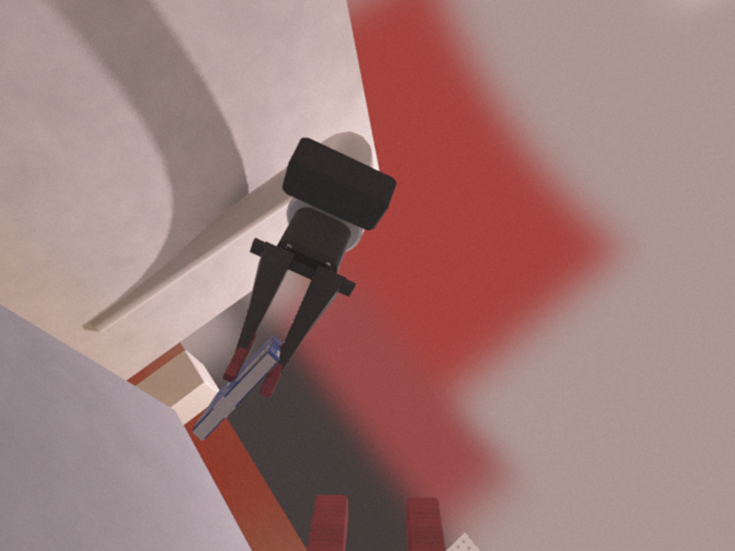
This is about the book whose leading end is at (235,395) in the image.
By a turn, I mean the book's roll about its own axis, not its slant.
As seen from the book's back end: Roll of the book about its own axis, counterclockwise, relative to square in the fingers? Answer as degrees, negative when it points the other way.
19

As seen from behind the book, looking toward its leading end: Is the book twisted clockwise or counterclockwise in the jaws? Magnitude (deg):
counterclockwise, 19°

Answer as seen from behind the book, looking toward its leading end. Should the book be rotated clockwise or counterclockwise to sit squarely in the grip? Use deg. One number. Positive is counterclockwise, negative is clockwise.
-19
